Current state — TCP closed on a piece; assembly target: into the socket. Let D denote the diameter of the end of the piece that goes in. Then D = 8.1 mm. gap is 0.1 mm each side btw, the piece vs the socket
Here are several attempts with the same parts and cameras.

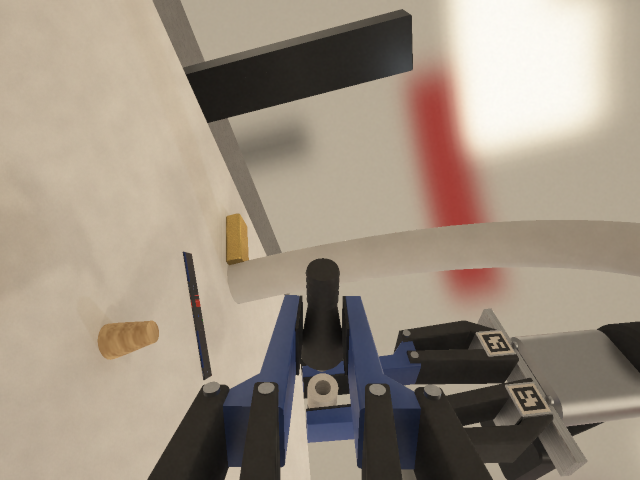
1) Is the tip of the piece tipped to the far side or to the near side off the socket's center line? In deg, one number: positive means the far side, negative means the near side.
2
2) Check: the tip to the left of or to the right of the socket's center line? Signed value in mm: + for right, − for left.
-1.1
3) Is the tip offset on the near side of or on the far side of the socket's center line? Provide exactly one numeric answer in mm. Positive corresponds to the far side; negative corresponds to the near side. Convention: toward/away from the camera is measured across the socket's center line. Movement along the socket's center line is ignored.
2.6
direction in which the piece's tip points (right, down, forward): [0.00, 0.76, 0.65]
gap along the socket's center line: 16.3 mm

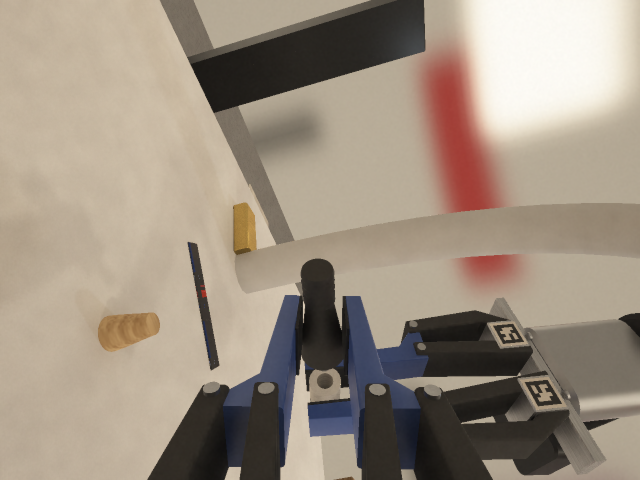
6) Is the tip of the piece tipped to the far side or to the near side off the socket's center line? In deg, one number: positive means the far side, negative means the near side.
0
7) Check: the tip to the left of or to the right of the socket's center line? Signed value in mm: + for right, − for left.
-0.4
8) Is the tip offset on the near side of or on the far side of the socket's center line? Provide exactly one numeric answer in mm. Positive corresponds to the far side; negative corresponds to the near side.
4.2
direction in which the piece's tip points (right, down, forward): [0.05, 0.76, 0.65]
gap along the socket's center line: 7.4 mm

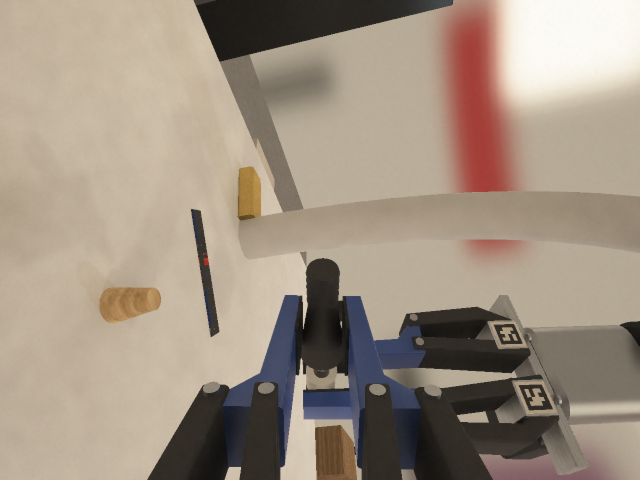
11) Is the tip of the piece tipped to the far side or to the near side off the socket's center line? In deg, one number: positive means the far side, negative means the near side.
-7
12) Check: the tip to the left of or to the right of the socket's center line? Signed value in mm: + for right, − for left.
0.0
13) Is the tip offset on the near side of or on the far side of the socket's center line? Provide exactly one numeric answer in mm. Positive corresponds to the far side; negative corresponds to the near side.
-0.1
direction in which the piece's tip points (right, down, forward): [0.00, 0.76, 0.65]
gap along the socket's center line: 5.7 mm

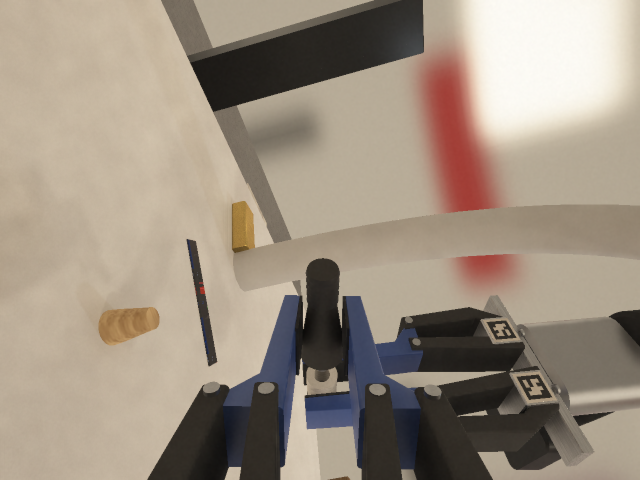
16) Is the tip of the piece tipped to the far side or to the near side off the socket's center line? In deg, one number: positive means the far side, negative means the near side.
0
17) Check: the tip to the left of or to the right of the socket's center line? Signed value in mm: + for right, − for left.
0.0
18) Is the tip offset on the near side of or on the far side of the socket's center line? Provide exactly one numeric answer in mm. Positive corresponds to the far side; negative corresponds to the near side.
0.0
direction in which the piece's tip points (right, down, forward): [0.00, 0.76, 0.65]
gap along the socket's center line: 8.6 mm

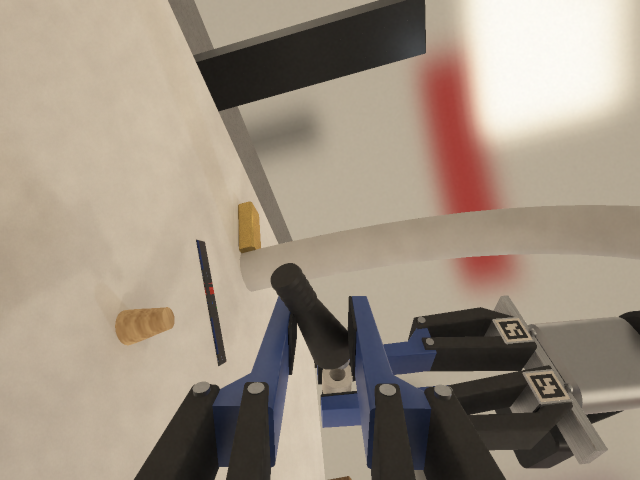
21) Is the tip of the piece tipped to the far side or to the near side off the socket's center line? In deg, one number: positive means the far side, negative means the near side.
3
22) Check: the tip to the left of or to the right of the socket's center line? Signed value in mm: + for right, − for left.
2.2
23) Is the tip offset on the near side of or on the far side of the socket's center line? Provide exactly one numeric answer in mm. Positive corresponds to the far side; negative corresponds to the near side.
-1.0
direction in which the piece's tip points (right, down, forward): [0.36, 0.70, 0.62]
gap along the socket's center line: 12.6 mm

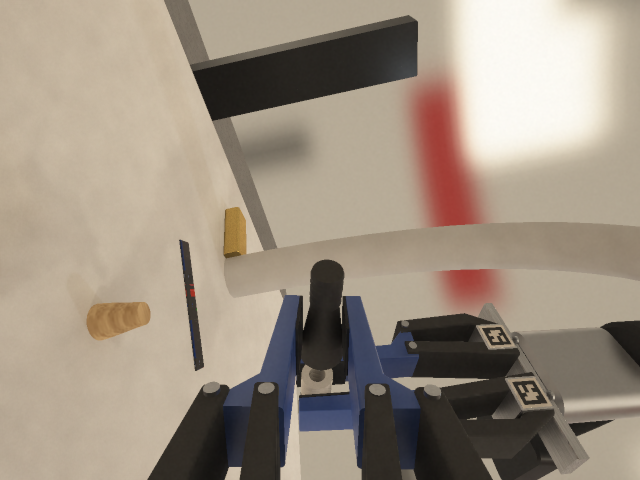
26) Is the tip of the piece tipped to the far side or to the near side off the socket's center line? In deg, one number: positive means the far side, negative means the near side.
4
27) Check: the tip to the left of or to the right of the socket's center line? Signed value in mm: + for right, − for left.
0.9
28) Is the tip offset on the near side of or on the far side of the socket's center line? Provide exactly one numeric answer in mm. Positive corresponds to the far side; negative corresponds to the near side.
2.2
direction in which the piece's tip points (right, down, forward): [-0.04, 0.75, 0.67]
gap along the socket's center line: 5.2 mm

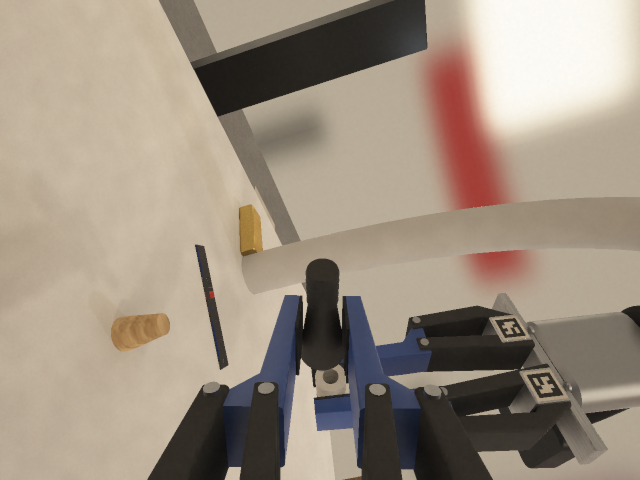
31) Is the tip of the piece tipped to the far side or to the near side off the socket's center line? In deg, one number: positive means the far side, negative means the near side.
0
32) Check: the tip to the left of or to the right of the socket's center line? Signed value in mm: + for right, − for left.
-4.0
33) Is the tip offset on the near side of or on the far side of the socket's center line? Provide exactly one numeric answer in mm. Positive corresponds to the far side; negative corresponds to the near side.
0.2
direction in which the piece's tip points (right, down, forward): [0.00, 0.76, 0.65]
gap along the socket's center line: 10.6 mm

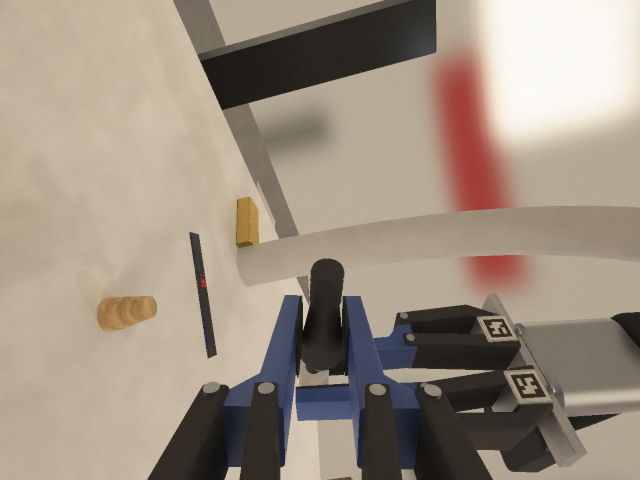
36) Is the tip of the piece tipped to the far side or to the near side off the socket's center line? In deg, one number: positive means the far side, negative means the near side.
0
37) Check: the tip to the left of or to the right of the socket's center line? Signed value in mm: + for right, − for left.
3.3
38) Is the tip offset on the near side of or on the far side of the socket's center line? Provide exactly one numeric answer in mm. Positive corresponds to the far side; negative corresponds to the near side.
-2.8
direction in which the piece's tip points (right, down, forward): [-0.04, 0.76, 0.65]
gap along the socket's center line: 5.6 mm
